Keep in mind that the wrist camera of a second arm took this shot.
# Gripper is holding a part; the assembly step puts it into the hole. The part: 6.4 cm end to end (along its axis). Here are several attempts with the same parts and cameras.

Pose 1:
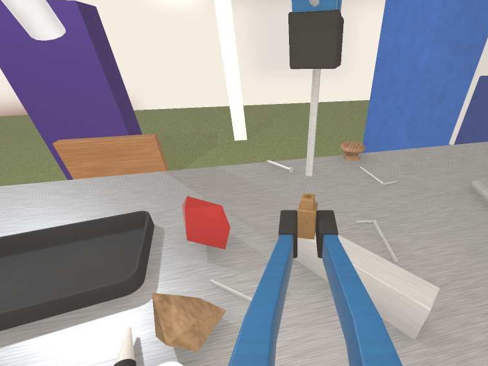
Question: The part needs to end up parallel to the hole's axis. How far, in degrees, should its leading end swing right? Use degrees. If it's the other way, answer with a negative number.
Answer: 2
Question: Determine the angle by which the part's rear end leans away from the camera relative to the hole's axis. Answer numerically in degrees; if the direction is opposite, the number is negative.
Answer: 15
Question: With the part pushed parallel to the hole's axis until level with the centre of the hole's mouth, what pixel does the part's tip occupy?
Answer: (308, 196)

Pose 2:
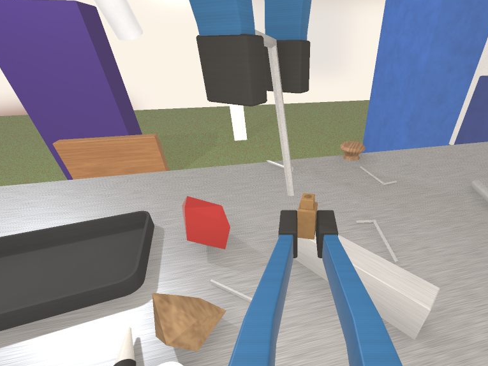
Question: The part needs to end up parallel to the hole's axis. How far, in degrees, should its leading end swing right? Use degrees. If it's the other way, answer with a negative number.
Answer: -6
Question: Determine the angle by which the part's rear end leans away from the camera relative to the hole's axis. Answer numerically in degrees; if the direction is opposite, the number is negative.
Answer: 4
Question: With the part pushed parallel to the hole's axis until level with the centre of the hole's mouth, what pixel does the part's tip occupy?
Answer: (291, 197)

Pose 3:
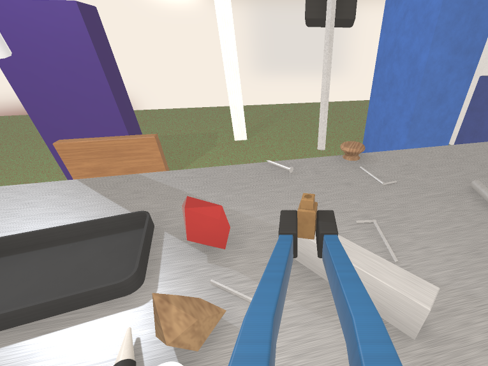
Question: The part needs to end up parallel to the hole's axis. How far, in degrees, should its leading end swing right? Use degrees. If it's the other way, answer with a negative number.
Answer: 1
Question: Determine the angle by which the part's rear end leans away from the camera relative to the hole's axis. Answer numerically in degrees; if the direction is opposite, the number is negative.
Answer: 14
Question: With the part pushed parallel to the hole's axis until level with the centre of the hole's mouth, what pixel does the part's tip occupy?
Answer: (317, 205)
